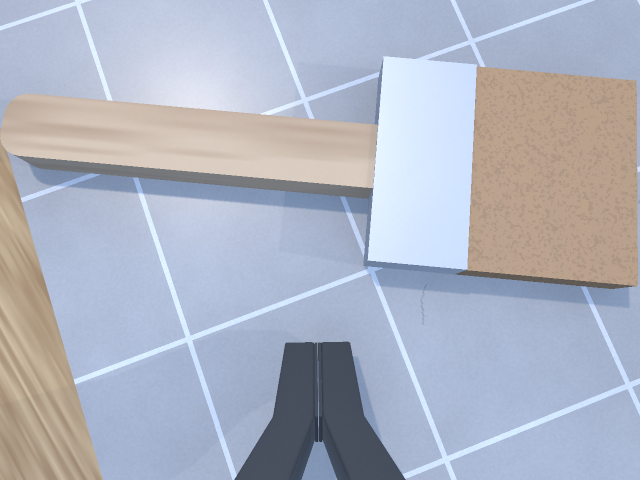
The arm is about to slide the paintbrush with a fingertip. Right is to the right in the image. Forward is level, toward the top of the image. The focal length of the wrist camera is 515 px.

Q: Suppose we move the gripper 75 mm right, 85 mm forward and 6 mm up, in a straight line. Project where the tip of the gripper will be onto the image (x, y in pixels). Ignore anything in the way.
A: (581, 50)

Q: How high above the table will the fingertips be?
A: 11 mm

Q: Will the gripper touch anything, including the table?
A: Yes

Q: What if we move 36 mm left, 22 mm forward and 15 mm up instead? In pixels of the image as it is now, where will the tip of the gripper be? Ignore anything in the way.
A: (170, 266)

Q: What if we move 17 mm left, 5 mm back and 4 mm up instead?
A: (253, 377)
